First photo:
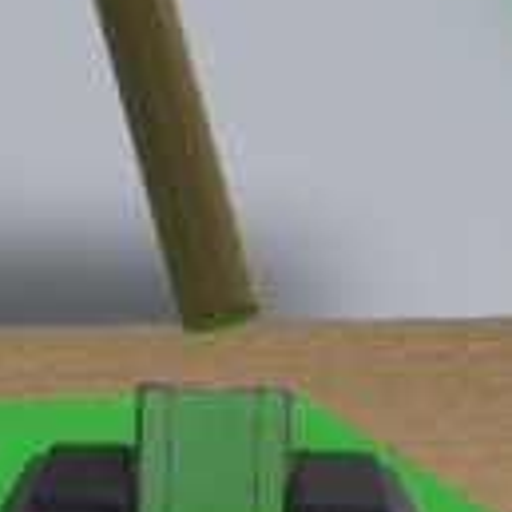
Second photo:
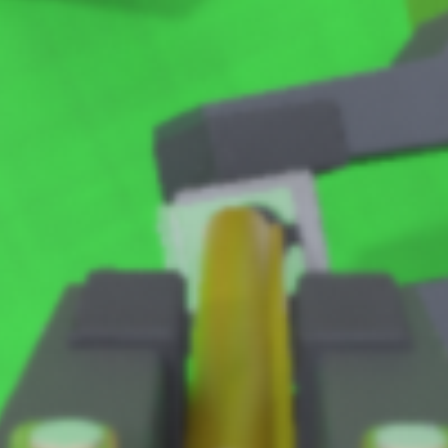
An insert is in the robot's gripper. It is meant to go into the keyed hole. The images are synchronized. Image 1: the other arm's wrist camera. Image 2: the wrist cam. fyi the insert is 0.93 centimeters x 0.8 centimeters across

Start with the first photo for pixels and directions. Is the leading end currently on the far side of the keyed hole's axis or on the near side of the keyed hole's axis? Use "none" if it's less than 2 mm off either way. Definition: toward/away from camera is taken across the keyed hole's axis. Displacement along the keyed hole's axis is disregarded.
far side
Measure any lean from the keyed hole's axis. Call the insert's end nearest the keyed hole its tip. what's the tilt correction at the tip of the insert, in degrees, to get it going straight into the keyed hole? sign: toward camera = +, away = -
-7°
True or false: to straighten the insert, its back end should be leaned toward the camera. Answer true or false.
true
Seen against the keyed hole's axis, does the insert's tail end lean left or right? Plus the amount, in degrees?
17° left
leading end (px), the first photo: [222, 322]
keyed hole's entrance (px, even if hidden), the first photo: [214, 388]
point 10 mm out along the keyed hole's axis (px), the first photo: [218, 284]
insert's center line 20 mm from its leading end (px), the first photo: [170, 131]
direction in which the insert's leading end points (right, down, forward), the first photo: [0.26, 0.96, -0.12]
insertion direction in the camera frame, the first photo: [-0.03, 1.00, -0.01]
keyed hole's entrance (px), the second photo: [254, 240]
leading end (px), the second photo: [236, 237]
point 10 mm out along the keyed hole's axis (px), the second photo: [259, 237]
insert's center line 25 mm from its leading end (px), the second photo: [234, 301]
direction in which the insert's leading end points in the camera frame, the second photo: [-0.03, -0.31, 0.95]
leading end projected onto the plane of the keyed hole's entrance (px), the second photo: [233, 239]
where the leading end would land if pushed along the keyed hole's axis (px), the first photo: [220, 389]
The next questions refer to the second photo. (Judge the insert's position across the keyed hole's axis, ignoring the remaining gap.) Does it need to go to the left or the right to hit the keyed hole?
right
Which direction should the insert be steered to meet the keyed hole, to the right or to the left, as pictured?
It should be steered to the right.
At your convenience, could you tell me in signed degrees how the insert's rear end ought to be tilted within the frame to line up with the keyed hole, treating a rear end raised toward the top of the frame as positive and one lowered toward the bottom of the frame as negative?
+18°
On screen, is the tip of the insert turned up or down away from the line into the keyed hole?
up
